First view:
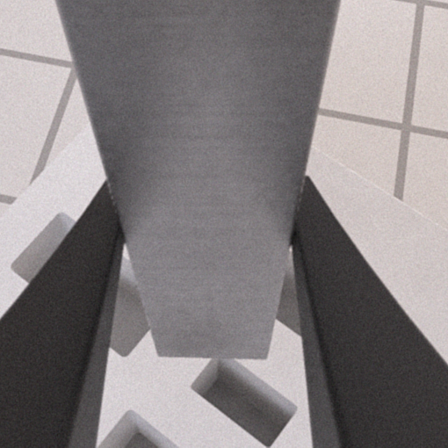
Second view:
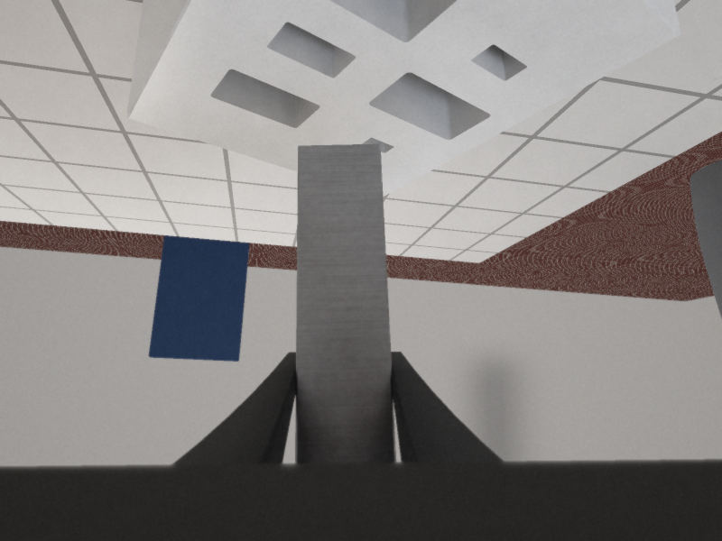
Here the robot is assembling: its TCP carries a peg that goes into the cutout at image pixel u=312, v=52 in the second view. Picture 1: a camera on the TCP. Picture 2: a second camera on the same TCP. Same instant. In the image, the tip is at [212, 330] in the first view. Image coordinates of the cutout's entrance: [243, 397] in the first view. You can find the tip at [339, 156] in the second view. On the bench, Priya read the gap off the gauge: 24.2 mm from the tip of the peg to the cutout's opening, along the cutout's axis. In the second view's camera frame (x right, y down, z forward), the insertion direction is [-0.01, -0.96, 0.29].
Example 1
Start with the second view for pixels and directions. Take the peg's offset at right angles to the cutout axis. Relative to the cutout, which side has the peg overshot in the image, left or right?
Right
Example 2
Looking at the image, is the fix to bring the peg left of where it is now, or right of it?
The fix is to bring it left.
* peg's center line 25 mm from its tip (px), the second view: [341, 257]
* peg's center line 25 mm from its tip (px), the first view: [210, 282]
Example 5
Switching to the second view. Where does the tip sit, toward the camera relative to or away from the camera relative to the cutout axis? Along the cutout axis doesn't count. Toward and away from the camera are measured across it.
away
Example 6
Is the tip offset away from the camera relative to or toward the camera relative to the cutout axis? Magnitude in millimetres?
5.1 mm away
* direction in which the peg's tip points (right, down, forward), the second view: [-0.03, -0.95, 0.31]
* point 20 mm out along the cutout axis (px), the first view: [249, 370]
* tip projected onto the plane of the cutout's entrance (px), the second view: [340, 67]
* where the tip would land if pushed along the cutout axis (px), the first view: [210, 368]
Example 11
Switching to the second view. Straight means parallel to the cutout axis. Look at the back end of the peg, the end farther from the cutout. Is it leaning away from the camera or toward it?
Toward it
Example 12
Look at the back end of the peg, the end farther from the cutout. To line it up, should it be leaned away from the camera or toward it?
Away
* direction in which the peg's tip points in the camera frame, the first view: [0.09, 0.40, 0.91]
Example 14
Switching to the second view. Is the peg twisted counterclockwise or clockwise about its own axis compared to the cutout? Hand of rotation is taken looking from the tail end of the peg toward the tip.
counterclockwise
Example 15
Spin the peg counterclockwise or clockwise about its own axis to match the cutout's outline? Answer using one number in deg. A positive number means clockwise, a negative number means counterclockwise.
+36
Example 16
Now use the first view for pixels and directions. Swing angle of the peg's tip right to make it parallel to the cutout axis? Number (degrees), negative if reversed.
-1
